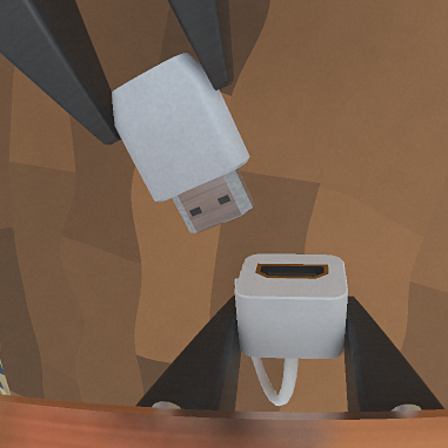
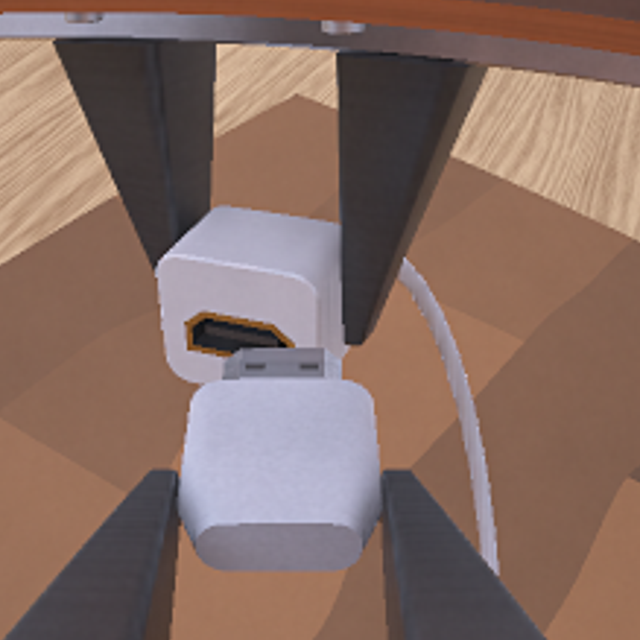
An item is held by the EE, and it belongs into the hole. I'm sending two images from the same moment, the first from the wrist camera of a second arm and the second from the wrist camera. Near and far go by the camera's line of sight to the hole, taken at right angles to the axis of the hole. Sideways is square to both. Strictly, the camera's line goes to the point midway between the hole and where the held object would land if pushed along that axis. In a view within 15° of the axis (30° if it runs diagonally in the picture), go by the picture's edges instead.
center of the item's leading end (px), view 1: [221, 220]
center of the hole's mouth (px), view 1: [292, 271]
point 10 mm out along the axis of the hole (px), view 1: [291, 230]
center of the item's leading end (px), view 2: [282, 362]
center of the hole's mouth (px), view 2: [238, 339]
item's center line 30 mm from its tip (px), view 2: [279, 531]
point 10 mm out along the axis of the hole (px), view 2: [208, 378]
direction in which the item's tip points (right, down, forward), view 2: [0.03, -0.66, 0.75]
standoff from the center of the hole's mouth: 15.9 mm
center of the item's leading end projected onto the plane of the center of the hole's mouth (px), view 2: [328, 298]
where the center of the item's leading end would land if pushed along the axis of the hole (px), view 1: [227, 290]
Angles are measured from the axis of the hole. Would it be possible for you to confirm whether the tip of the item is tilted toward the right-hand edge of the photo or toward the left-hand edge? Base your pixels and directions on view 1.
It is tilted toward the right-hand edge.
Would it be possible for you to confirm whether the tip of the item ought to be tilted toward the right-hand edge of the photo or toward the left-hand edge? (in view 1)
It ought to be tilted toward the left-hand edge.
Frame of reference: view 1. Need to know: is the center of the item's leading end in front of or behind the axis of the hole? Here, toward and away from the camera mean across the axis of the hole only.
in front
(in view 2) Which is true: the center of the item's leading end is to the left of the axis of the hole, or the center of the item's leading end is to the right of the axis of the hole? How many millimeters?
right, 6.4 mm
